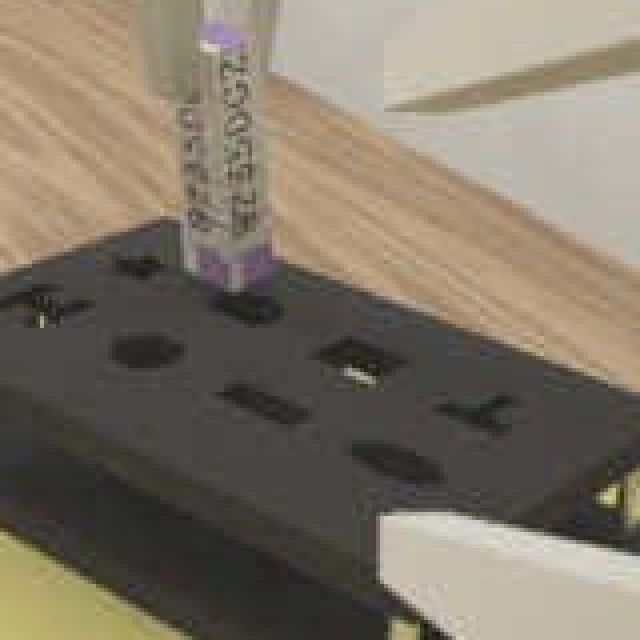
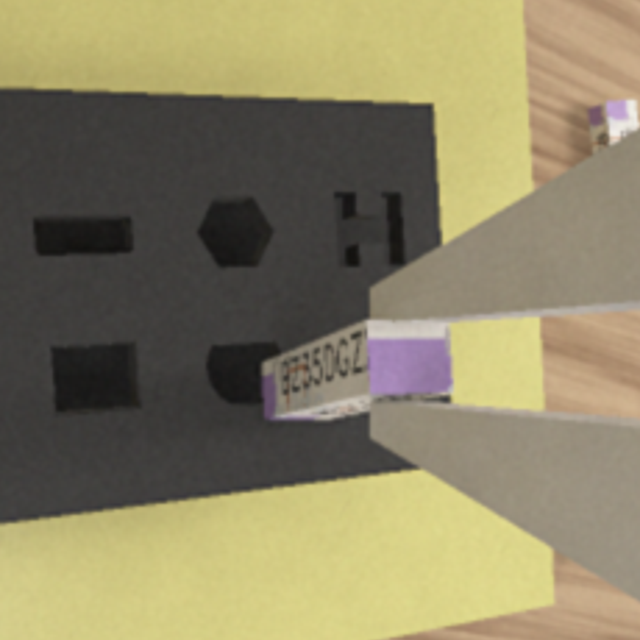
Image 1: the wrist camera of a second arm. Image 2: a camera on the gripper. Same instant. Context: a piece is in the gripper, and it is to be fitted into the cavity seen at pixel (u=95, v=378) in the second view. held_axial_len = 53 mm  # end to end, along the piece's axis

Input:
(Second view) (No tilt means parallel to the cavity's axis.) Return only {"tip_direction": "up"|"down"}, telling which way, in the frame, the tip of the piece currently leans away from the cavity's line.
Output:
{"tip_direction": "down"}
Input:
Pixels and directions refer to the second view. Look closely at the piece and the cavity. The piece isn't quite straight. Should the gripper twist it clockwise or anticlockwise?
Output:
anticlockwise
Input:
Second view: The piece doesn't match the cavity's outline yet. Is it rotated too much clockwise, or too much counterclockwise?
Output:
It's rotated too much clockwise.
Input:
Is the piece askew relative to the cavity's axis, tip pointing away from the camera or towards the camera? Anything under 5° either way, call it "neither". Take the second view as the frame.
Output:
neither
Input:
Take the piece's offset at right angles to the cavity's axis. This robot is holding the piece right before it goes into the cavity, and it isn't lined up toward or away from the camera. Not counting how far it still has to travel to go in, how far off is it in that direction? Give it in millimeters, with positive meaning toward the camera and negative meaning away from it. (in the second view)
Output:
-41.8 mm
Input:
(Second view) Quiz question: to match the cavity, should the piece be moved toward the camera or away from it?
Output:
Toward it
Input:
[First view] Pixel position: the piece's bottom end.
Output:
(229, 270)
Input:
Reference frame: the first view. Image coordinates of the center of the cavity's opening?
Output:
(359, 357)
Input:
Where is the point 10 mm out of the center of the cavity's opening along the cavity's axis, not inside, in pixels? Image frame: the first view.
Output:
(362, 311)
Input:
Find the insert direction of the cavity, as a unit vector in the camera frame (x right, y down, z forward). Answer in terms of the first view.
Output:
[-0.05, 0.90, 0.44]
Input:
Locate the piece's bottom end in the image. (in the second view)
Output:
(297, 391)
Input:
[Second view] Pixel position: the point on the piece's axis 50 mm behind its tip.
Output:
(401, 359)
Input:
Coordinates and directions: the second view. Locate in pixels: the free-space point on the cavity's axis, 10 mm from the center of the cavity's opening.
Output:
(104, 378)
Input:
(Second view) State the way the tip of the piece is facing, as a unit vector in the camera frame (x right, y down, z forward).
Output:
[-0.38, 0.11, 0.92]
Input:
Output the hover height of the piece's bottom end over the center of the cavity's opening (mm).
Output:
4.2 mm
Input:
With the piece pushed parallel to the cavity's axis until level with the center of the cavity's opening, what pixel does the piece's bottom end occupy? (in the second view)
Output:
(290, 390)
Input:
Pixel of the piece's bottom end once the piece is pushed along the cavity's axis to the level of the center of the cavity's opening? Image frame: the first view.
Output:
(228, 288)
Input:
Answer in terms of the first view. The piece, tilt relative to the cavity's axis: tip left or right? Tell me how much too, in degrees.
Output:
right, 5°
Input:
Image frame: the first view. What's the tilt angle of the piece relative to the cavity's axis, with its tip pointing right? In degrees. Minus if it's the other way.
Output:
5
